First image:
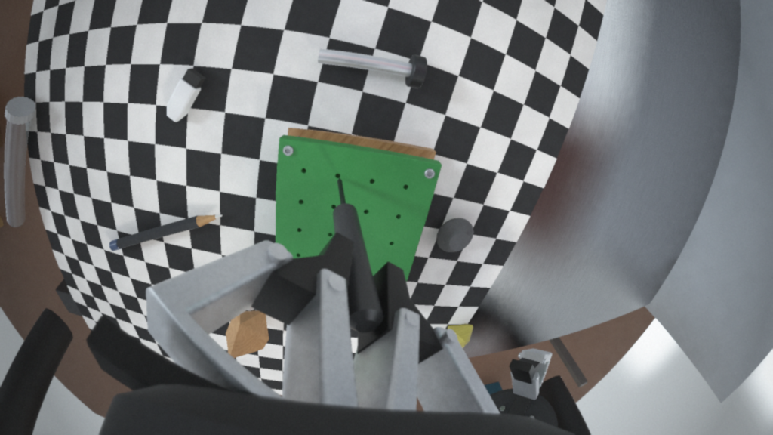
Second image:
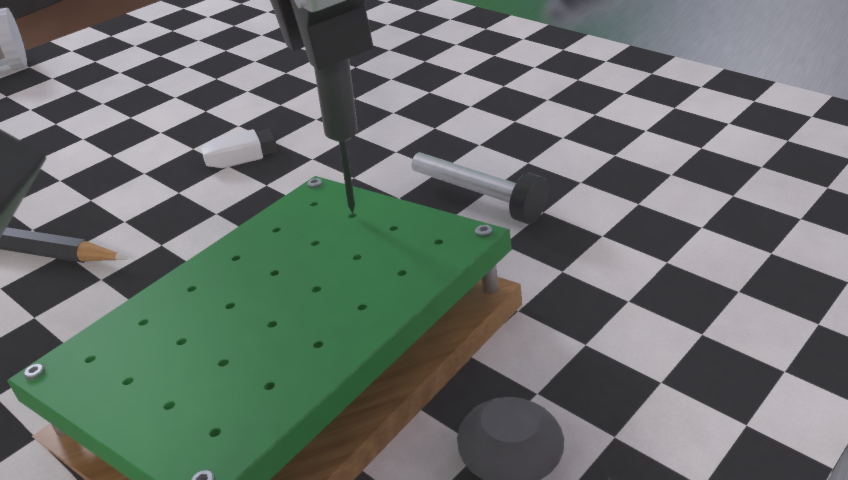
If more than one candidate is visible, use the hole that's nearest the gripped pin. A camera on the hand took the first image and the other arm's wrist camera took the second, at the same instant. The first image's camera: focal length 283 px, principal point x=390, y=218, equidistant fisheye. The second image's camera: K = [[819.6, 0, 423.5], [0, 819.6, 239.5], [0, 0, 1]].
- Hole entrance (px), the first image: x=337, y=176
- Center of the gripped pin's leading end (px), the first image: x=339, y=178
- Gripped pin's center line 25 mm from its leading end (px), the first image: x=343, y=204
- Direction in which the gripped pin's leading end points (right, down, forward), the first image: [-0.22, -0.56, 0.80]
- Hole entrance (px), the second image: x=352, y=215
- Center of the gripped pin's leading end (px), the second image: x=352, y=213
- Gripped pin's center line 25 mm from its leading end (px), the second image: x=343, y=150
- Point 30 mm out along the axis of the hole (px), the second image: x=333, y=131
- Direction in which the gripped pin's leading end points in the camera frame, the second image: [0.05, 0.73, 0.68]
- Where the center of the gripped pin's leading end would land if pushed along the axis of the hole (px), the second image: x=353, y=216
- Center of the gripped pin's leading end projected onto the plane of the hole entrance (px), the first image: x=339, y=177
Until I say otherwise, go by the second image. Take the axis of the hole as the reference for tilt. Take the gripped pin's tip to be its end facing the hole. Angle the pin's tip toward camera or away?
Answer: toward
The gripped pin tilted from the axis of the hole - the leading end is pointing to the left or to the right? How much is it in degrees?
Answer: Left, 3.4°
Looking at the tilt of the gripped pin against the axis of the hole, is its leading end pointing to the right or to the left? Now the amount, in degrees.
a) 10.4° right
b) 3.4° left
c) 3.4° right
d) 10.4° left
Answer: b
